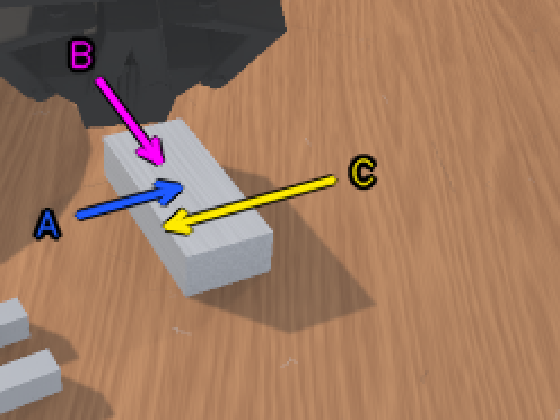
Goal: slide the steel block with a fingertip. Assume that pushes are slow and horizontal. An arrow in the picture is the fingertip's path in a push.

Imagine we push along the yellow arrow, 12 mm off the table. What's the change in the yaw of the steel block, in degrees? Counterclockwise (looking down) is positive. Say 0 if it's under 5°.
-60
